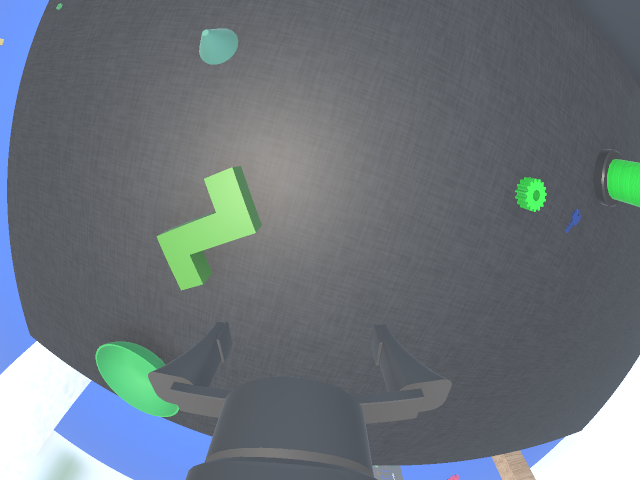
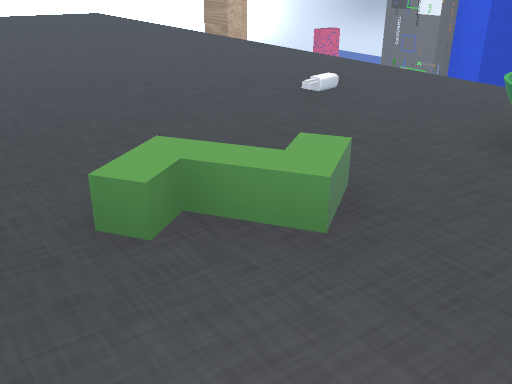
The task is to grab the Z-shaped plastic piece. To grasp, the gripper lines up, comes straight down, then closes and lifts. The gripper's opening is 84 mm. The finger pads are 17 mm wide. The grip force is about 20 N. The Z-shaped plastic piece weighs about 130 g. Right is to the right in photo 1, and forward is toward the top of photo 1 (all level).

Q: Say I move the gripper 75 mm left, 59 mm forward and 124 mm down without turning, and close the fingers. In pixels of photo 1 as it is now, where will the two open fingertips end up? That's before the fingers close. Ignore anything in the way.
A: (191, 202) and (272, 200)

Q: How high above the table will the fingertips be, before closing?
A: 12 mm

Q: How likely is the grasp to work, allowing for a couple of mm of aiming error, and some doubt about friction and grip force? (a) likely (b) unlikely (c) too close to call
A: a
